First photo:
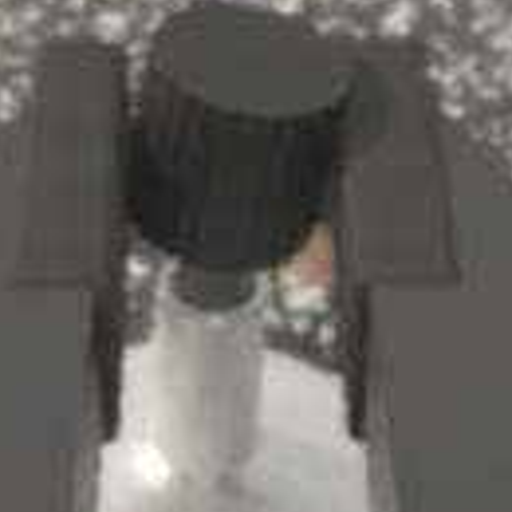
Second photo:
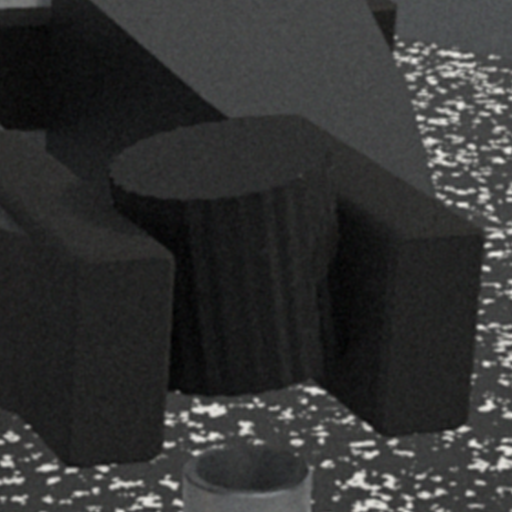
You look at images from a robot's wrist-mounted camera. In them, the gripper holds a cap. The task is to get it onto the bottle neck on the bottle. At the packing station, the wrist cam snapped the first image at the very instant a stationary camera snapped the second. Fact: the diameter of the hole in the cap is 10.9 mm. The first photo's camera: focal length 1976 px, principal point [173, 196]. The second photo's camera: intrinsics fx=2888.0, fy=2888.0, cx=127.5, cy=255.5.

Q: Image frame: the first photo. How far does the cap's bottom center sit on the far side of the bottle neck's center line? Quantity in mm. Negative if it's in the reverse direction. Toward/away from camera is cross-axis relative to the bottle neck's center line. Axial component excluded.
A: -2
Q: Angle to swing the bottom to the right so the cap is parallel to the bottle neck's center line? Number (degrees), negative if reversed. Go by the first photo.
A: 7
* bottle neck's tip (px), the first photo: [213, 283]
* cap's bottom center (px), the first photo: [218, 210]
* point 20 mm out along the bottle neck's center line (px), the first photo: [223, 97]
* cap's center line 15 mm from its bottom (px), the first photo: [249, 65]
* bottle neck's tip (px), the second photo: [247, 469]
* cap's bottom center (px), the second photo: [240, 350]
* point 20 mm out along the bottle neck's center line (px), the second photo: [250, 225]
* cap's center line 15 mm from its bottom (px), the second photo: [220, 169]
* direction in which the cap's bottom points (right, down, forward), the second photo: [0.12, 0.92, 0.37]
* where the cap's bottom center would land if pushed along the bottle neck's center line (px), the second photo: [239, 461]
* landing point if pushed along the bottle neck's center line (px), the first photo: [213, 294]
